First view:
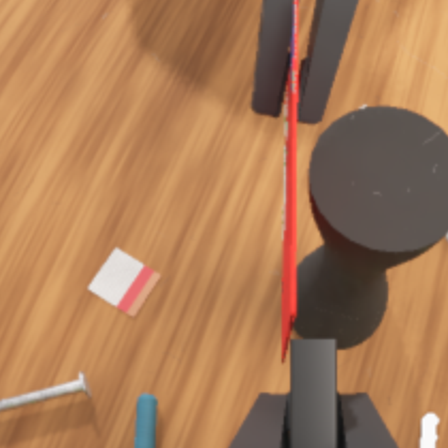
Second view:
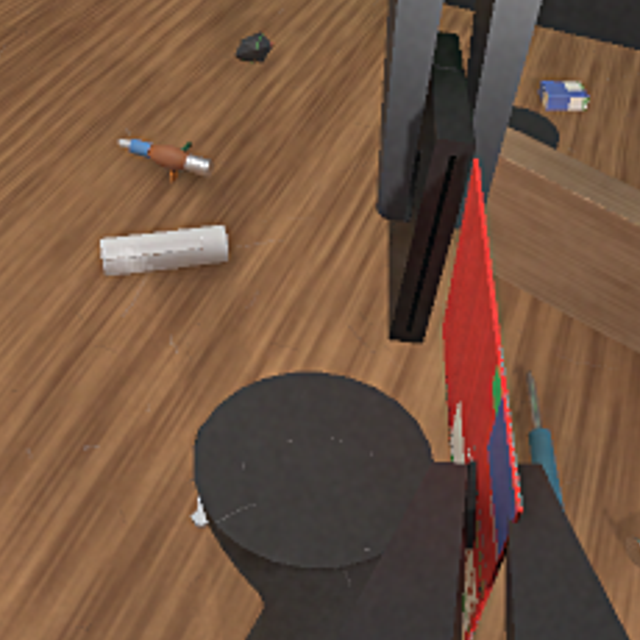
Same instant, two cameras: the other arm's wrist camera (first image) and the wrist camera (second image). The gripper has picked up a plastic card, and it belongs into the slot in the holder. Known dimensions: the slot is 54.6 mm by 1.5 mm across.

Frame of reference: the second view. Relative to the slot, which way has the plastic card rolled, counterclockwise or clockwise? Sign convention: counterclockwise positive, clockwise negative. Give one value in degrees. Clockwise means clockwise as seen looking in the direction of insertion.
5

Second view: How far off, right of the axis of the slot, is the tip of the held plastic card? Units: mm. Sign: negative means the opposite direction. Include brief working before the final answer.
Tip at (458, 250), slot at (428, 250)
Gap along the axis ≈ 3.1 mm
Pushed straight in, it lands at (457, 241)
Its miss has a component of 29.5 px right
Scale that way ≈ 4.21 px/mm
Offset = 29.5 / 4.21 = 7.0 mm
Final answer: 7.0

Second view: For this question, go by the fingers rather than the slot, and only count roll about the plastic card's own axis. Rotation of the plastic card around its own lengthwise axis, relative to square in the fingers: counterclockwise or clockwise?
clockwise

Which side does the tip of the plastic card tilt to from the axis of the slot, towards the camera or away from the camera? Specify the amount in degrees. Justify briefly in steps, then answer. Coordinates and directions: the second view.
If it were straight, the plastic card would be seen about 39° from end-on
It's seen about 43° from end-on
Its back end leans 43 - 39 = 4° away from the camera, so its tip points towards the camera
Final answer: towards, 4 degrees

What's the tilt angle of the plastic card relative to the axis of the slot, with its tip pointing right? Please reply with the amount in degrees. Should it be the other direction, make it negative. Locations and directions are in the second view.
1

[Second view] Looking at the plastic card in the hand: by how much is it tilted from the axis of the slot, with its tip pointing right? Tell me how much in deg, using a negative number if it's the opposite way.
1
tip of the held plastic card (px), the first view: (287, 342)
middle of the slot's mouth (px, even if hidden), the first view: (313, 357)
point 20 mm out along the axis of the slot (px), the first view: (313, 279)
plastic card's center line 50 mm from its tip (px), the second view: (473, 422)
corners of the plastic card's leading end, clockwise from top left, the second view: (472, 163), (477, 163), (446, 323), (442, 323)
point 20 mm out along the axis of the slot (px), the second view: (432, 306)
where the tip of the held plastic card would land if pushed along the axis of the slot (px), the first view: (287, 355)
